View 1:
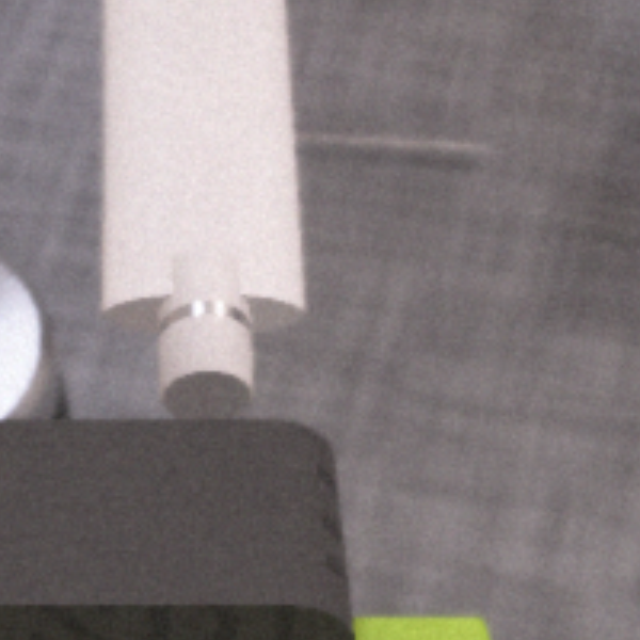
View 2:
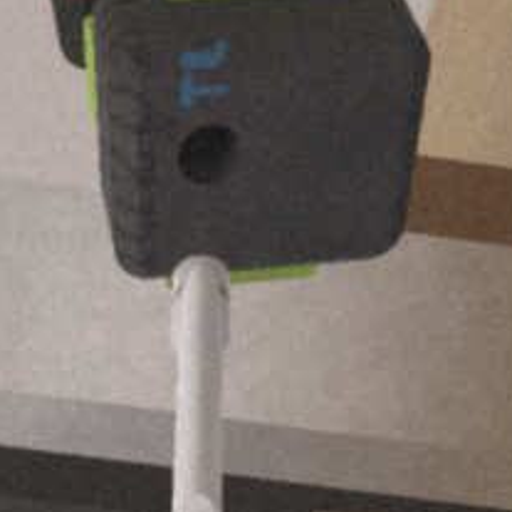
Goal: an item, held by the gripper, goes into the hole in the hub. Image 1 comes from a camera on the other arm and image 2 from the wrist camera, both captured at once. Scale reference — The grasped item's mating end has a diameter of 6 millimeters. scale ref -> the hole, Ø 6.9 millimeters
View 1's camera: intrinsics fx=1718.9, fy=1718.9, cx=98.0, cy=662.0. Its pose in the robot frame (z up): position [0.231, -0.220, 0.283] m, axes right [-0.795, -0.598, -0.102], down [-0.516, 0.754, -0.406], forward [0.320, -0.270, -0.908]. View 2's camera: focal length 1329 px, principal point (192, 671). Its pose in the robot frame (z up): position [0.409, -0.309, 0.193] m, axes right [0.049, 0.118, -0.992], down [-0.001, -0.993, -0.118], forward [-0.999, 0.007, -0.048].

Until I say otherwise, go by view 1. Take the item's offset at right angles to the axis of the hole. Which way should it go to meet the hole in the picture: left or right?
Left

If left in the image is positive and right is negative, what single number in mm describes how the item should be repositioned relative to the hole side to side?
+9 mm

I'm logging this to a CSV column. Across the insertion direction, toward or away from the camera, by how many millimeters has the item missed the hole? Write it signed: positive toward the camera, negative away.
2

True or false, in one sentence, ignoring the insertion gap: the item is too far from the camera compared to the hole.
False, it is not too far from the camera.

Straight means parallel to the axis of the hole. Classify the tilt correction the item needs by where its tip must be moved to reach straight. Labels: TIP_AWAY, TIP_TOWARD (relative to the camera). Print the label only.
TIP_TOWARD

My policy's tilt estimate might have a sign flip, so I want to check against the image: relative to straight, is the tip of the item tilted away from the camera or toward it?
The tip is tilted away from the camera.

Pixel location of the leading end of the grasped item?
(207, 397)

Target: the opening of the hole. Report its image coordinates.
(58, 506)

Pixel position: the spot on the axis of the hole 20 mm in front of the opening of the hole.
(62, 291)

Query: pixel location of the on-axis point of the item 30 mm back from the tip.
(195, 54)

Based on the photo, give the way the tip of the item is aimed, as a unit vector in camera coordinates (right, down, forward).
[0.00, 0.89, -0.45]

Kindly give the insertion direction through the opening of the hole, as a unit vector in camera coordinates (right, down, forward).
[0.00, 0.80, -0.60]

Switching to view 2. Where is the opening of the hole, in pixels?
(210, 155)

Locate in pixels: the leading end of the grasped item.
(201, 278)

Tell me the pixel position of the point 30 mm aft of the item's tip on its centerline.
(198, 481)

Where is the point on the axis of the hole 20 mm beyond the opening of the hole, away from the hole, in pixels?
(245, 273)

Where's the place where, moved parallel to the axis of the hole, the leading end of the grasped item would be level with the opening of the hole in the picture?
(190, 236)

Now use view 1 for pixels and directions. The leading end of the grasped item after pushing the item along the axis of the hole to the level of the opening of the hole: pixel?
(211, 484)

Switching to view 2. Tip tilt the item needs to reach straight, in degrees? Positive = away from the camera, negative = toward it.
-3°

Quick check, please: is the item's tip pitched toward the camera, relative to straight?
No
